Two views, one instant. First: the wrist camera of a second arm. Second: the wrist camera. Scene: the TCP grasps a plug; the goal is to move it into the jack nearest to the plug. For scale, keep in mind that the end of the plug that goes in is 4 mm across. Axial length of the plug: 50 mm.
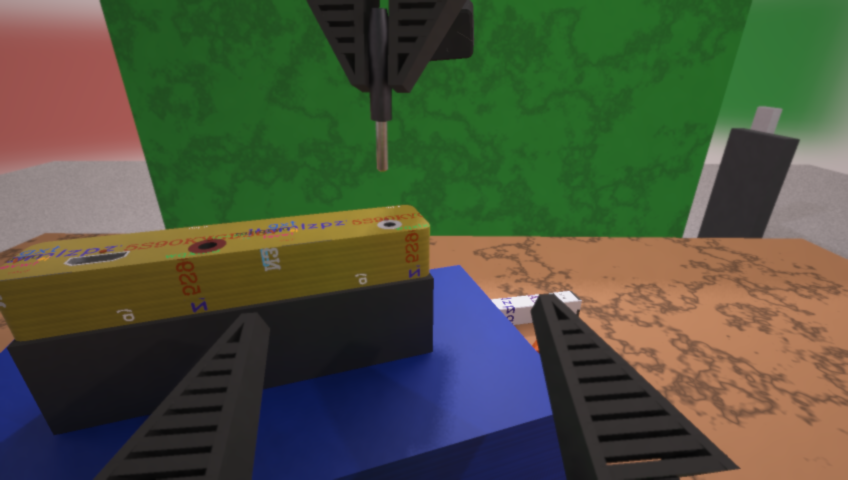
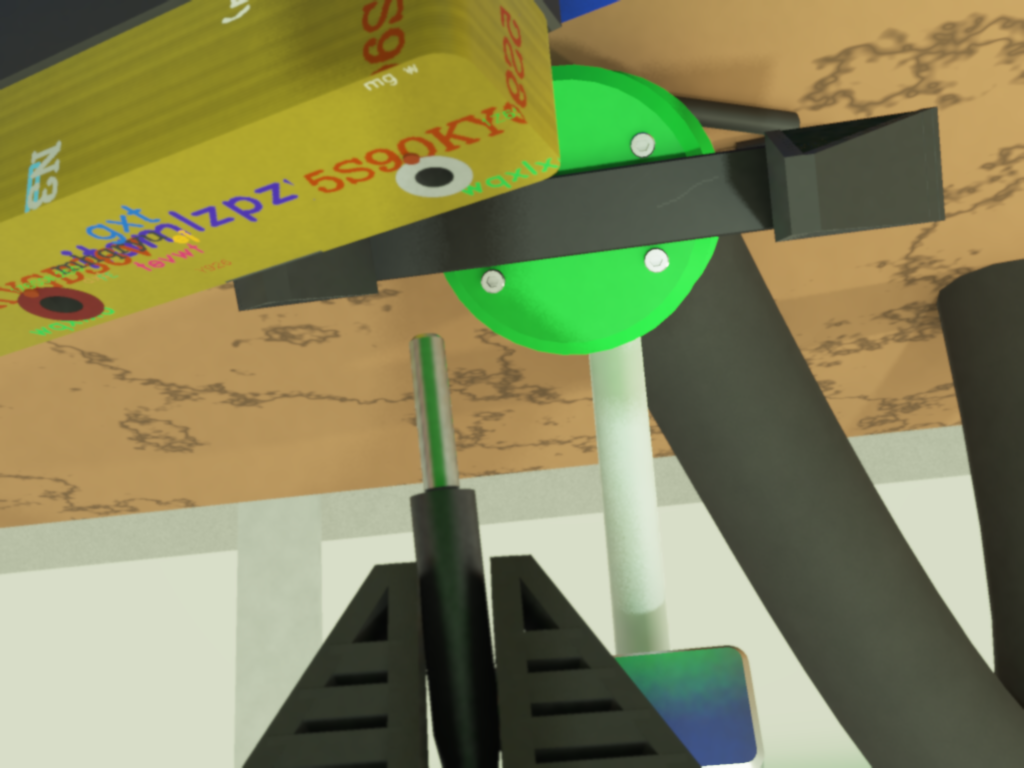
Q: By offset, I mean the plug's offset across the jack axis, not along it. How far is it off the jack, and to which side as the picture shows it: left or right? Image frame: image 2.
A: 1.9 mm to the left

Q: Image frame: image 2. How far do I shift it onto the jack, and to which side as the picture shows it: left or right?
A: 1.9 mm to the right

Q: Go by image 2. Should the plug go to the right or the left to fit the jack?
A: It should go to the right.

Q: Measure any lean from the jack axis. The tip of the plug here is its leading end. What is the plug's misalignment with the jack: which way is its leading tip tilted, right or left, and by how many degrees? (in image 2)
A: Left, 3 degrees

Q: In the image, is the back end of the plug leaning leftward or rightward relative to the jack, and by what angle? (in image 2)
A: Rightward, 3°

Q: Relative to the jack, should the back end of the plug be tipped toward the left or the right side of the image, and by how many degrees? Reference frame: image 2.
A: Toward the left side, 3 degrees

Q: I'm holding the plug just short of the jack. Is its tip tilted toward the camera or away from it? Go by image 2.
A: Toward the camera.
